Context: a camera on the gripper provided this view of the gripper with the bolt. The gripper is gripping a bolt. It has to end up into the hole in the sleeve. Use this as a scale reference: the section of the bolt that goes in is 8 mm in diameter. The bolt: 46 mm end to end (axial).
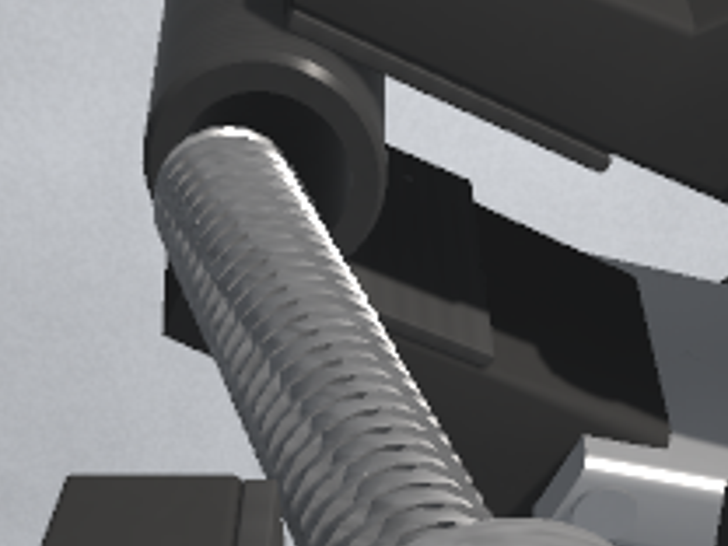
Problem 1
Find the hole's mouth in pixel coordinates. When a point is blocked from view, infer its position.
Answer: (265,177)
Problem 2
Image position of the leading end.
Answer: (224,199)
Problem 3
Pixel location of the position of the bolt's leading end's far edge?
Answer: (221,268)
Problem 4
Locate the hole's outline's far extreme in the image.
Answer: (258,254)
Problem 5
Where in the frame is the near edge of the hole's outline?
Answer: (272,92)
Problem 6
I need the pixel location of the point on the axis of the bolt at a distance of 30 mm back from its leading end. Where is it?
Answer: (391,534)
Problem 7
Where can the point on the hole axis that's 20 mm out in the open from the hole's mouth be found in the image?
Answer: (250,409)
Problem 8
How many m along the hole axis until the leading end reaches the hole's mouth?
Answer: 0.003 m
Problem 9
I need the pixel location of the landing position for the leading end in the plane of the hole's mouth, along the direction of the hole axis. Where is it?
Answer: (227,165)
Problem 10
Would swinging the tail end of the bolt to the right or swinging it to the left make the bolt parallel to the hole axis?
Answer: left
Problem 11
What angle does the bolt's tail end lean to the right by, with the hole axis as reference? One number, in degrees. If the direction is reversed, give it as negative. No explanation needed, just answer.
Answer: 16
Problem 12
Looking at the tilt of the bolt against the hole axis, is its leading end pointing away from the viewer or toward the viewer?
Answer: away
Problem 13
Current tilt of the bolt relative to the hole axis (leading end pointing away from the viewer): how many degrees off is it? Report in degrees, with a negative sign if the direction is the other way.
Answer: 7
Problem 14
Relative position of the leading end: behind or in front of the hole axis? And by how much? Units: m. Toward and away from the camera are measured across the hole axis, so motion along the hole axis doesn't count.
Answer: 0.000 m
